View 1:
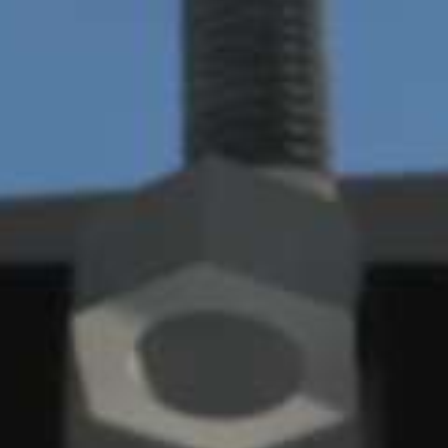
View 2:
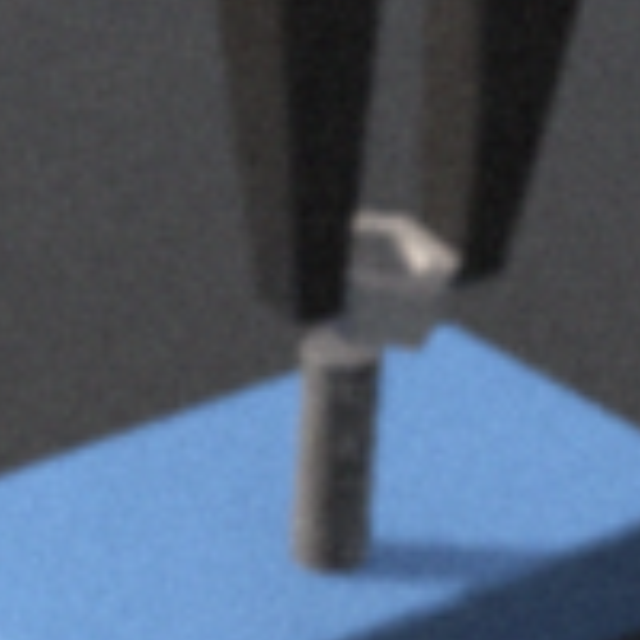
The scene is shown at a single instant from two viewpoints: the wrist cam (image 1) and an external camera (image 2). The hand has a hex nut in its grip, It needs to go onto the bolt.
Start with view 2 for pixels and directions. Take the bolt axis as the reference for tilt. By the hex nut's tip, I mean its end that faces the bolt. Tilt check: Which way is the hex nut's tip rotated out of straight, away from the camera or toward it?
The tip is rotated 5° away from the camera.
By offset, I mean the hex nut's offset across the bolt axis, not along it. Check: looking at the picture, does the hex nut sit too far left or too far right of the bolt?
Too far right
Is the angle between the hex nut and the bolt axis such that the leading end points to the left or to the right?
left
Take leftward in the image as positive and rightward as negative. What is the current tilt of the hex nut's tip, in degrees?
9°
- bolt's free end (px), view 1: [259, 208]
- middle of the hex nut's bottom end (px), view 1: [224, 258]
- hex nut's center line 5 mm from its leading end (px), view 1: [220, 321]
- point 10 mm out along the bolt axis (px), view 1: [263, 346]
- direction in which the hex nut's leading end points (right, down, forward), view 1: [0.06, -0.78, 0.62]
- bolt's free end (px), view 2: [344, 346]
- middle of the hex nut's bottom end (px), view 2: [369, 311]
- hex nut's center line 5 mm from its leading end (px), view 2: [378, 277]
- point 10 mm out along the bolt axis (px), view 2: [349, 270]
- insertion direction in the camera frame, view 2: [-0.04, 0.96, 0.27]
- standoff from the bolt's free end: 0.47 cm
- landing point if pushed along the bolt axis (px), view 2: [367, 347]
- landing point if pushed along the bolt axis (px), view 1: [223, 194]
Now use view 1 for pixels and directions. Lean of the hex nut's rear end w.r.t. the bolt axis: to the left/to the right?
left
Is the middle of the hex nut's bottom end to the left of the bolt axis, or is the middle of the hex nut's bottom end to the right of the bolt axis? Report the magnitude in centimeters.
0.23 cm left
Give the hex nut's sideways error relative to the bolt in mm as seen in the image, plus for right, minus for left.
-2.3 mm
